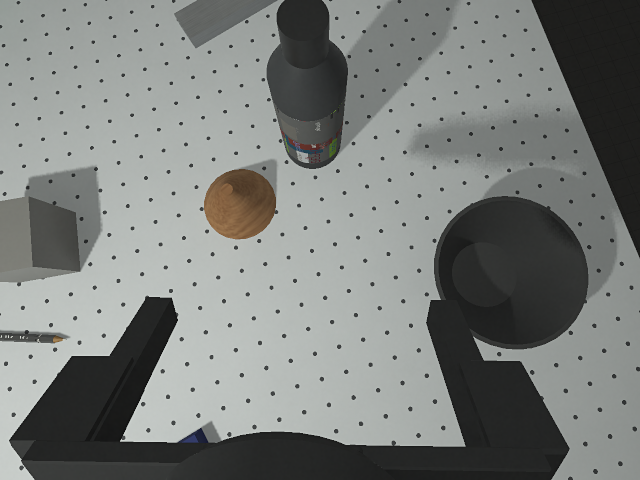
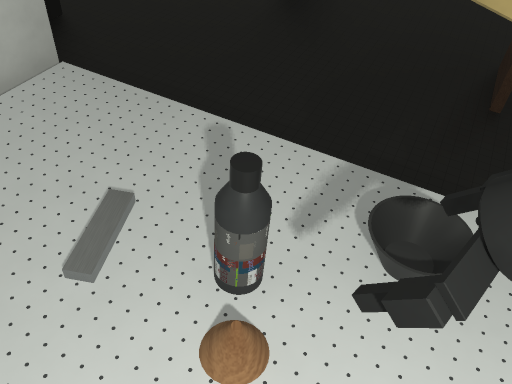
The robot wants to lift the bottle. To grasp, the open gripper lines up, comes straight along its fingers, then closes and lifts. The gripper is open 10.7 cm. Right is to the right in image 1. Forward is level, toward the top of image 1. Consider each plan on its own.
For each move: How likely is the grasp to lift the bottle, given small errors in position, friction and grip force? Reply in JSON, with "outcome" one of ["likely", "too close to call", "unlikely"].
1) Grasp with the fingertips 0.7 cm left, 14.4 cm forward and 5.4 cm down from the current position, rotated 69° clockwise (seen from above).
{"outcome": "too close to call"}
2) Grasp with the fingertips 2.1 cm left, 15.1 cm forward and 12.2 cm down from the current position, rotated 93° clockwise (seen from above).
{"outcome": "unlikely"}
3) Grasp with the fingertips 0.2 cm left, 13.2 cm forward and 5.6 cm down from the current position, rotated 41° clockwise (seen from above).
{"outcome": "unlikely"}
